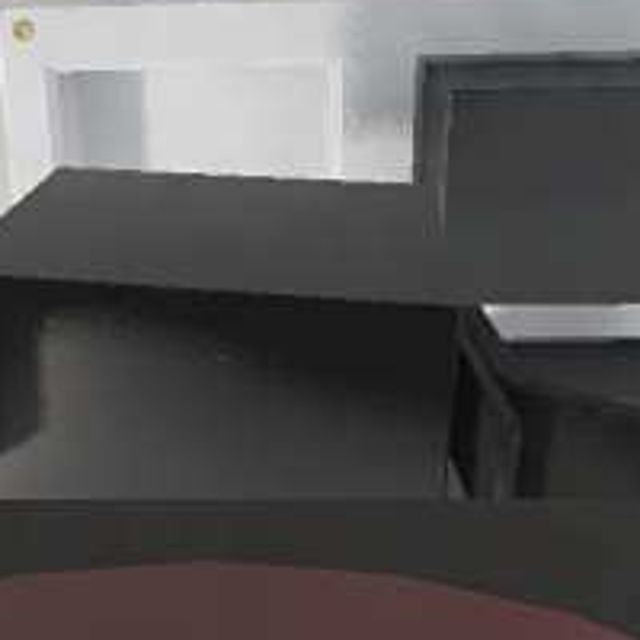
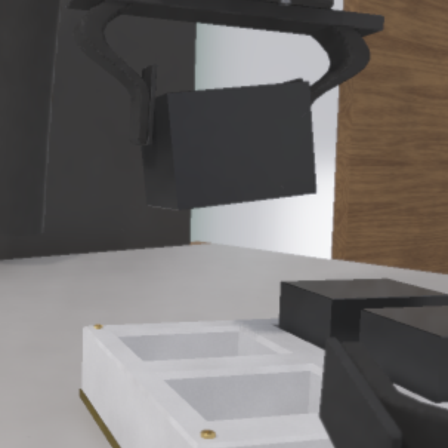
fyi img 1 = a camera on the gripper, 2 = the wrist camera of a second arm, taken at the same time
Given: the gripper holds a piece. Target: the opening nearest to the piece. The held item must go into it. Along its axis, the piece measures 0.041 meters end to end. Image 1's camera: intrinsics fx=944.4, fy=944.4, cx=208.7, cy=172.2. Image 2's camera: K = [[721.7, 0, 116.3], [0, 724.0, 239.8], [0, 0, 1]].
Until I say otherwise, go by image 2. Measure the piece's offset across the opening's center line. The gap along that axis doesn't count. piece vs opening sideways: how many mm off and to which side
10.1 mm, right
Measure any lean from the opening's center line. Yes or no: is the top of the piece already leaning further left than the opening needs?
yes
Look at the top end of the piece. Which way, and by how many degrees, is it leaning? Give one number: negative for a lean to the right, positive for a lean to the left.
+7°
